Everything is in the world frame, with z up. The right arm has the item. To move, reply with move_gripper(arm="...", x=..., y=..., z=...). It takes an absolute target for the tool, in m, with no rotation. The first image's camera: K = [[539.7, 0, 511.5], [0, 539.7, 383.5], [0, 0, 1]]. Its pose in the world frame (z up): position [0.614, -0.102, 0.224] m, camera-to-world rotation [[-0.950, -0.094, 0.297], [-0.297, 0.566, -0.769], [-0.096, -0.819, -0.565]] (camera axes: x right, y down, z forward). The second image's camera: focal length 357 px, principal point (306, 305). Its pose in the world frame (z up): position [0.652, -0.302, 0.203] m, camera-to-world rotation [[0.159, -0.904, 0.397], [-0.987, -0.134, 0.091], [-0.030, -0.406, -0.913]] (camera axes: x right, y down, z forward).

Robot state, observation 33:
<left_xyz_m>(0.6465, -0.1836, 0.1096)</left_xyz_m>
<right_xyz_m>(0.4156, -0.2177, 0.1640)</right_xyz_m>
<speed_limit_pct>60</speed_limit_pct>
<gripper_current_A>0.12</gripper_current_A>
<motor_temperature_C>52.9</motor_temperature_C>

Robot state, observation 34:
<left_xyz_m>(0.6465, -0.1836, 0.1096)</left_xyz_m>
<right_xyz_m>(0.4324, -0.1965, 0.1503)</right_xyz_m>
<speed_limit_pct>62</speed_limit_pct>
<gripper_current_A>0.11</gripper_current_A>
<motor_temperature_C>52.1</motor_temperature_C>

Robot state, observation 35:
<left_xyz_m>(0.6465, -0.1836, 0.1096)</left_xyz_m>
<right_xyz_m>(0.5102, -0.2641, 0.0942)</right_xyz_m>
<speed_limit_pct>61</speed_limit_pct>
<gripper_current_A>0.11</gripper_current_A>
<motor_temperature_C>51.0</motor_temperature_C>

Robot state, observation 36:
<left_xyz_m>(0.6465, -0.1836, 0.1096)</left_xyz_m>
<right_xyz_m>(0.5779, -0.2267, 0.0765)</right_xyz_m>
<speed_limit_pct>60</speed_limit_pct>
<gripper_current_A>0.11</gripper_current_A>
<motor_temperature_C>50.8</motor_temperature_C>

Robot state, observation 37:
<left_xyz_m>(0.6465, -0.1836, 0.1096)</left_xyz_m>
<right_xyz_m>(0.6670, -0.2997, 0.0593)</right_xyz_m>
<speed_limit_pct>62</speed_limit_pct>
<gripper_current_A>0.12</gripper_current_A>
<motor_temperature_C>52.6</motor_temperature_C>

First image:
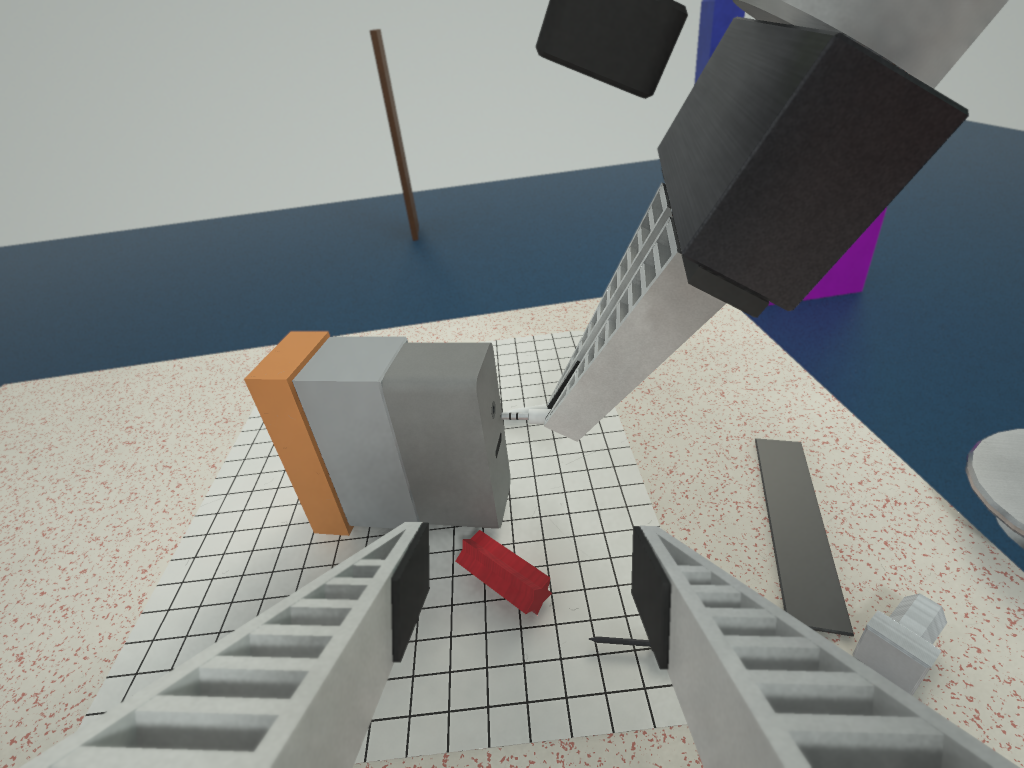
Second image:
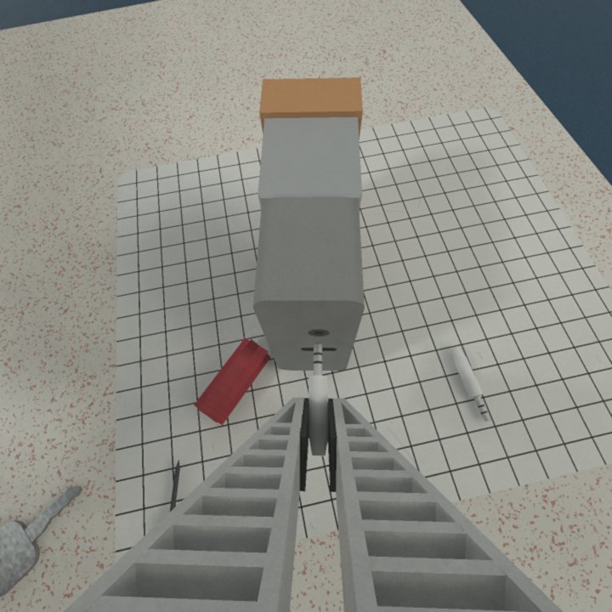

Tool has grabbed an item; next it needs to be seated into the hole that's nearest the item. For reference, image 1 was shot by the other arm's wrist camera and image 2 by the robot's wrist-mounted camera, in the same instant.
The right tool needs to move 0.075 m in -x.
move_gripper(arm="right", x=0.5920, y=-0.2997, z=0.0593)
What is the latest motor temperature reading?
52.6 C
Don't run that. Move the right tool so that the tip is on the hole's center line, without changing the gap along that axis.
move_gripper(arm="right", x=0.6671, y=-0.3001, z=0.0628)
